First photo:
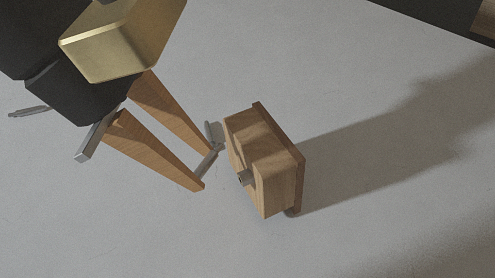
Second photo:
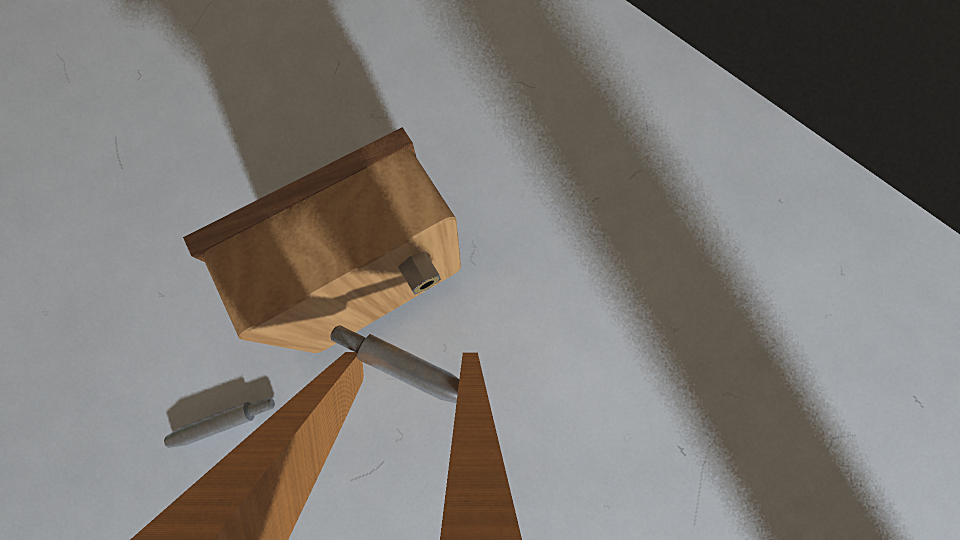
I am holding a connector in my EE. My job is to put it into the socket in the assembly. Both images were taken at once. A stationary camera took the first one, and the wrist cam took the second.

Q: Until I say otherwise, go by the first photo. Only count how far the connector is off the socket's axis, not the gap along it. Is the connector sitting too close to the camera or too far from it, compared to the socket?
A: Too far

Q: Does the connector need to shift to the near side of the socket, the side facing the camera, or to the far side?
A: near

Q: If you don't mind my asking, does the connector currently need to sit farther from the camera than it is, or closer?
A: closer

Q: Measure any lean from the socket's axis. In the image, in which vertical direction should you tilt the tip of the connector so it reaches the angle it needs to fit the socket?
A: Down

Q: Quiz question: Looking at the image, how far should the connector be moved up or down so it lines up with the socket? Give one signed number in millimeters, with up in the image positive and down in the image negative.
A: -34.2 mm

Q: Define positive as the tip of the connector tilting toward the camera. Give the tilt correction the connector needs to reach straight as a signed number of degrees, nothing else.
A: 18

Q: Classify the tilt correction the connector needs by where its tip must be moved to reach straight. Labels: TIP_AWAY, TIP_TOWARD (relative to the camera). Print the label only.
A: TIP_TOWARD

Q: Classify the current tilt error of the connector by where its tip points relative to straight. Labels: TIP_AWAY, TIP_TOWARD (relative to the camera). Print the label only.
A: TIP_AWAY
